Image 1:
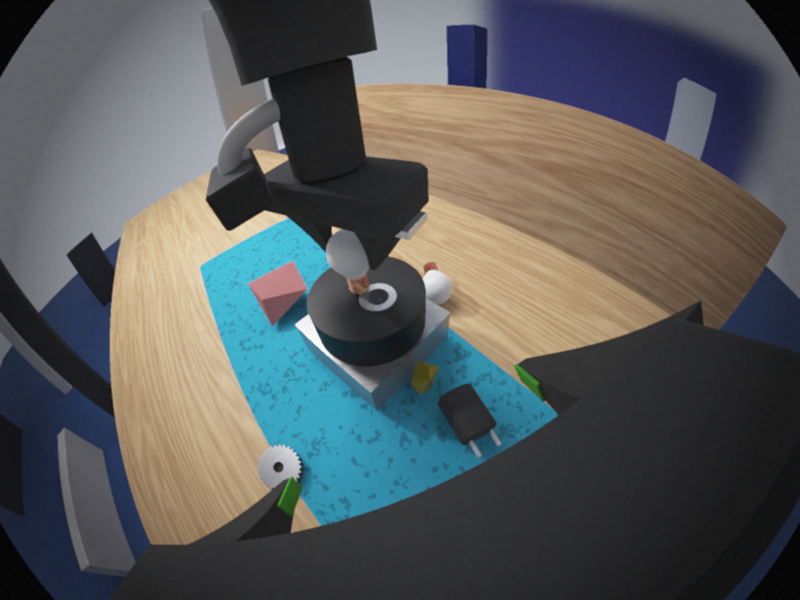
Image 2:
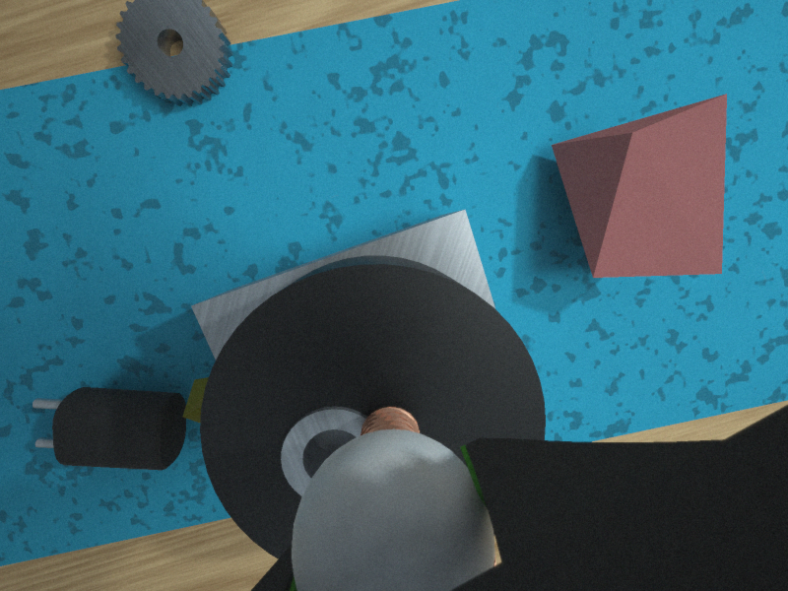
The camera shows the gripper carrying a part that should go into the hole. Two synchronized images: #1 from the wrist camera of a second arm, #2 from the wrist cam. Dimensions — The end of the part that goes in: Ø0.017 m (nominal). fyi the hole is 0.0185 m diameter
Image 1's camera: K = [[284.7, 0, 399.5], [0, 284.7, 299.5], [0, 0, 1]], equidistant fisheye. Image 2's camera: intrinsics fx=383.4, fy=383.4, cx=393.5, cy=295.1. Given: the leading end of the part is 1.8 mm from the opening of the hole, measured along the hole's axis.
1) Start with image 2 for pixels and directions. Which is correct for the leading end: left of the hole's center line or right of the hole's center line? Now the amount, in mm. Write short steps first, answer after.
Leading end at [390, 433], hole at [334, 458]
Gap along the axis ≈ 1.8 mm
Pushed straight in, it lands at [389, 430]
Its miss has a component of 53.4 px right
Scale that way ≈ 3.45 px/mm
Offset = 53.4 / 3.45 = 15.5 mm
Answer: Right, 15.5 mm
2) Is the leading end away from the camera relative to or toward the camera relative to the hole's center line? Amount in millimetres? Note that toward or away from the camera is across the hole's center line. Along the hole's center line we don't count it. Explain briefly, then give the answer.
Image 2: leading end at [390, 433], hole at [334, 458]
Image 1: leading end at [359, 287], hole at [377, 296]
Let g be the gap along the axis, d the offset away from image 2's camera, and s the offset to the right in image 2
s ≈ 15.5 mm
In image 2 it looks -8.6 mm out along the axis: 0.55 g + 0.83 d - 0.1 s = -8.6
In image 1 it looks -13.6 mm across the axis (right is positive): 0.96 d - 0.27 s = -13.6
Solving: g = 2.0 mm, d = -9.8 mm
Answer: Toward, 9.8 mm
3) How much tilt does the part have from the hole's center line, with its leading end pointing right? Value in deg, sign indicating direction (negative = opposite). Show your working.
Leading end at [390, 433]
30 mm back along its center line: [392, 503]
If it were straight, that would be at [395, 508]
The difference has a component of 3.6 px left
At about 4.79 px/mm, that's 3.6 / 4.79 = 0.8 mm
Its rear end leans asin(0.8 / 30) = 2° that way, so its leading end points right
Answer: 2
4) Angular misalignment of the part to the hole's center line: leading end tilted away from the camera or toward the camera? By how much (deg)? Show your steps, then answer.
Leading end at [390, 433]
30 mm back along its center line: [392, 503]
If it were straight, that would be at [395, 508]
The difference has a component of 5.2 px toward the camera
At about 4.31 px/mm, that's 5.2 / 4.31 = 1.2 mm
Its rear end leans asin(1.2 / 30) = 2° that way, so its leading end points away from the camera
Answer: Away, 2°
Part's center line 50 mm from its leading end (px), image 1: [347, 239]
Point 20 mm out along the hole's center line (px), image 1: [374, 278]
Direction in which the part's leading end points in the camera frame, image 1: [0.08, 0.66, 0.75]
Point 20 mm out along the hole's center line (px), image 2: [325, 507]
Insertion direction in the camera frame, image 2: [-0.05, -0.17, 0.98]
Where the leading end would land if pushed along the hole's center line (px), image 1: [360, 288]
